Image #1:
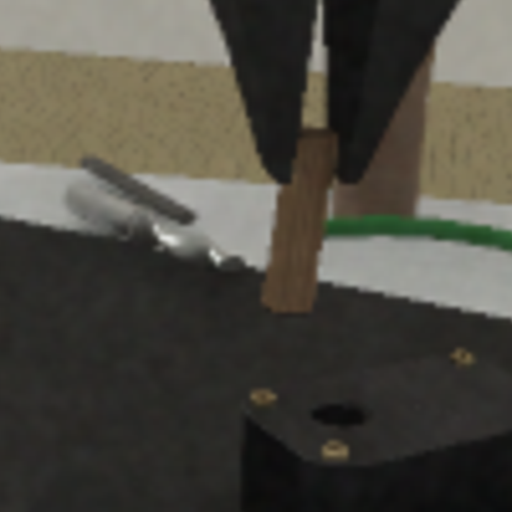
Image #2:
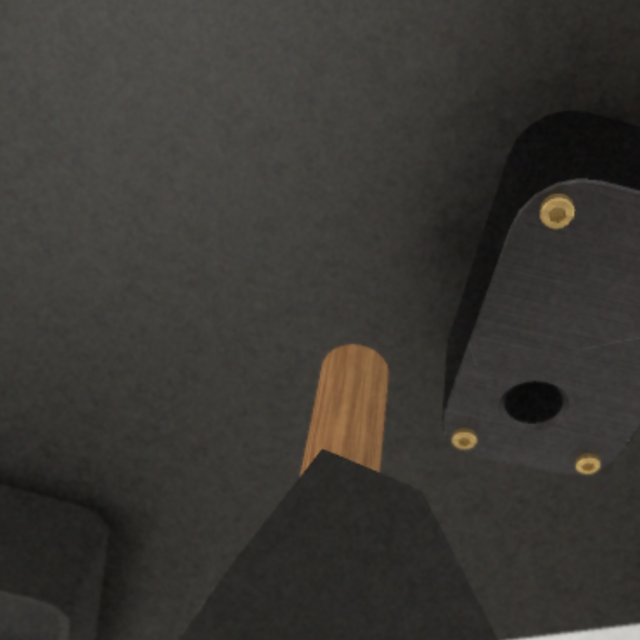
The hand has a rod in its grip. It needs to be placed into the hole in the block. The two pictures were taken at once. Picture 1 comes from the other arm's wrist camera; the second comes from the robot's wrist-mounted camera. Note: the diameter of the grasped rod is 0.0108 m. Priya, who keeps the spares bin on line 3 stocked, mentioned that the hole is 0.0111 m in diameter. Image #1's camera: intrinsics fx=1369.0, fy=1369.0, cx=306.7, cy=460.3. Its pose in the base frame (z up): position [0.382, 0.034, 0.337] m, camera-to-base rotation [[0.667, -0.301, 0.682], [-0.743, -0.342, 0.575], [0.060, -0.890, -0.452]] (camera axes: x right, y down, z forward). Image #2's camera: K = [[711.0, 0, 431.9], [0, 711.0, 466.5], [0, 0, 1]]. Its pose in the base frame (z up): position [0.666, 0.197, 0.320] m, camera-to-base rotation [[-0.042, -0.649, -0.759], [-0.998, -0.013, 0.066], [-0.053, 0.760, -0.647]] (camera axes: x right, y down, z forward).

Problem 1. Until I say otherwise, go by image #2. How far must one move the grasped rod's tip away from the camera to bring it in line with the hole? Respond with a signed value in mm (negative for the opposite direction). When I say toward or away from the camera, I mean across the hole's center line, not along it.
15.0

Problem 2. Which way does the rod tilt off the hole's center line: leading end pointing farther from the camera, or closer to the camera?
Farther
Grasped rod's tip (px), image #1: x=286, y=308
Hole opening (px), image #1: x=339, y=412
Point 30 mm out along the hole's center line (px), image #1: x=350, y=266
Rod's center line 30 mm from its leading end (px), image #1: x=307, y=170
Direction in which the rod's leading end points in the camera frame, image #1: [-0.15, 0.90, 0.42]
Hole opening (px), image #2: x=533, y=407
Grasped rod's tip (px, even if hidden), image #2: x=355, y=369
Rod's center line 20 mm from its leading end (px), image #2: x=343, y=453
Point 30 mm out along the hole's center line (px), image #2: x=541, y=539
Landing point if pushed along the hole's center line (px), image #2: x=362, y=335
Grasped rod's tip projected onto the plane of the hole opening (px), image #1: x=284, y=345

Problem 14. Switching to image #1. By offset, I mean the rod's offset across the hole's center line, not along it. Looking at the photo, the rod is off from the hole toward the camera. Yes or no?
No

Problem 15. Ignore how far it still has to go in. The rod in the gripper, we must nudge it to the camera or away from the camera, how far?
To the camera, 32.5 mm.

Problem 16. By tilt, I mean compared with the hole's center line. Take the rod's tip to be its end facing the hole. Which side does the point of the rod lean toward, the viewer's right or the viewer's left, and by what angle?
The viewer's left, 5°

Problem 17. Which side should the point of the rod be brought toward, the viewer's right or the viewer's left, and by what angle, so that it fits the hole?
The viewer's right, 5°
